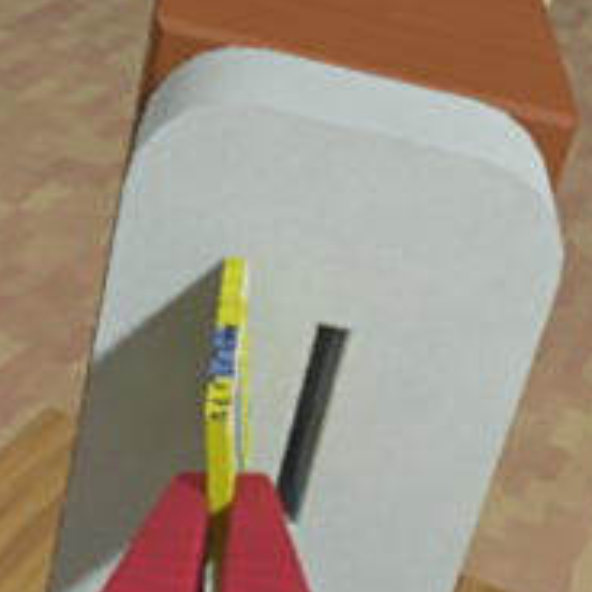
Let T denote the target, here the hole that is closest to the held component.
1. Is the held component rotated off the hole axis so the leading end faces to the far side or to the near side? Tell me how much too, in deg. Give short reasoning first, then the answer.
If it were straight, the held component would be seen about 29° from end-on
It's seen about 29° from end-on
Its rear end leans 29 - 29 = 0°
So: 0 deg
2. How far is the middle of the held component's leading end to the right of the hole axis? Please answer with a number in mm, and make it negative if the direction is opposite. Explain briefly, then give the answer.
Leading end at (239, 361), hole at (305, 429)
Gap along the axis ≈ 0.1 mm
Pushed straight in, it lands at (239, 360)
Its miss has a component of 71.1 px left
Scale that way ≈ 9.43 px/mm
Offset = 71.1 / 9.43 = 7.5 mm
So: -7.5
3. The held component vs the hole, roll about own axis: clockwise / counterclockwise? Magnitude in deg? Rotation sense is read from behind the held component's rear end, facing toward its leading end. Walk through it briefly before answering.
Across its leading end, its midline runs from (229, 361) to (249, 361)
Matched to the hole, that would run from (229, 359) to (248, 363)
So it's rolled about 13° counterclockwise
So: 13 deg counterclockwise
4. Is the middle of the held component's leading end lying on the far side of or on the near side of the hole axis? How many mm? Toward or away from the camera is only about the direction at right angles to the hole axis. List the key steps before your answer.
Leading end at (239, 361), hole at (305, 429)
Gap along the axis ≈ 0.1 mm
Pushed straight in, it lands at (239, 360)
Its miss has a component of 63.8 px to the near side
Scale that way ≈ 8.18 px/mm
Offset = 63.8 / 8.18 = 7.8 mm
So: 7.8 mm to the near side
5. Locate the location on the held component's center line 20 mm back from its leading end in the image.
(228, 462)
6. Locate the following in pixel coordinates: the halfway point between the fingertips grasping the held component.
(224, 489)
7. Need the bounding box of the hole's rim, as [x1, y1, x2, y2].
[265, 324, 348, 526]
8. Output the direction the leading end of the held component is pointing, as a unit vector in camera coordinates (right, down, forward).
[-0.01, -0.56, 0.83]
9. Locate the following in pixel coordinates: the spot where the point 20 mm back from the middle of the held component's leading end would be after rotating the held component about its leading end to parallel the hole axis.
(228, 462)
